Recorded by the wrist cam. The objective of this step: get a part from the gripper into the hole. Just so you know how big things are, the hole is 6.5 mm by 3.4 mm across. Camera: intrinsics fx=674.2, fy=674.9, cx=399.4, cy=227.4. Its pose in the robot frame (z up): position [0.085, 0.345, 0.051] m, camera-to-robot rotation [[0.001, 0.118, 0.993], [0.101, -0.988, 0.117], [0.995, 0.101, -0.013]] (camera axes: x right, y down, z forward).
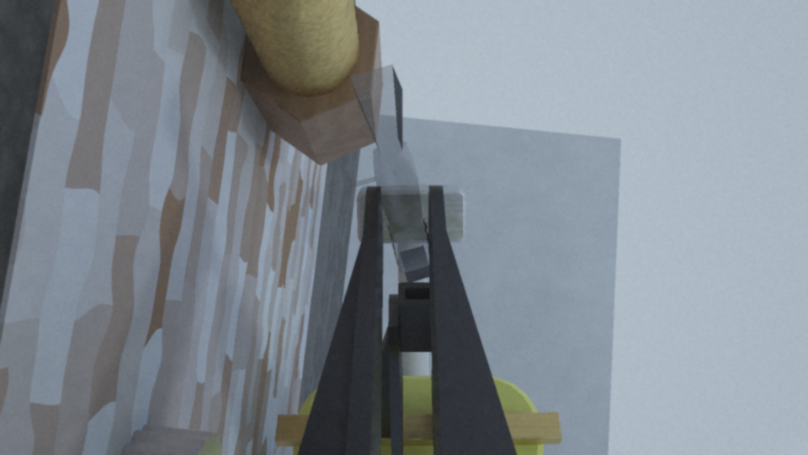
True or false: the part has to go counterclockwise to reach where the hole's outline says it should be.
False.

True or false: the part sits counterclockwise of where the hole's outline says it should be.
True.

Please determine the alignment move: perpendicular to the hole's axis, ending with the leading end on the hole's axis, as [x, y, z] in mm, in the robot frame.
[0.2, 0.3, 0.0]

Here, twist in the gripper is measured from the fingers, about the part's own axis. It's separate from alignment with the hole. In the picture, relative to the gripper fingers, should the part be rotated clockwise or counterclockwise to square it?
It should be rotated clockwise.
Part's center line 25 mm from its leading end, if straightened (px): (418, 208)
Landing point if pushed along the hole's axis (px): (418, 294)

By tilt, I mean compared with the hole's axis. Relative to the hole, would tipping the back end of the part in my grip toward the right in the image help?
Yes

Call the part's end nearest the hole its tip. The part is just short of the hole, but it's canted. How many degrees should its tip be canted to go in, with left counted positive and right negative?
+8°
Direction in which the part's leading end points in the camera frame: [0.15, 0.65, 0.74]

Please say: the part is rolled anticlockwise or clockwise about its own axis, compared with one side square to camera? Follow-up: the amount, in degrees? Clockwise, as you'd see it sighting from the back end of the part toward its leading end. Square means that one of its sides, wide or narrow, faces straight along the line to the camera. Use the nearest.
5° anticlockwise
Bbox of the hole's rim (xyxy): [404, 287, 431, 299]
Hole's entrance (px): (418, 293)
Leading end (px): (418, 276)

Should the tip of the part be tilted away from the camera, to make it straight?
Yes

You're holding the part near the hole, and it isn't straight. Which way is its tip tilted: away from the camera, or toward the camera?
toward
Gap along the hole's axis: 0.0081 m
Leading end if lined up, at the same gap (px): (418, 275)
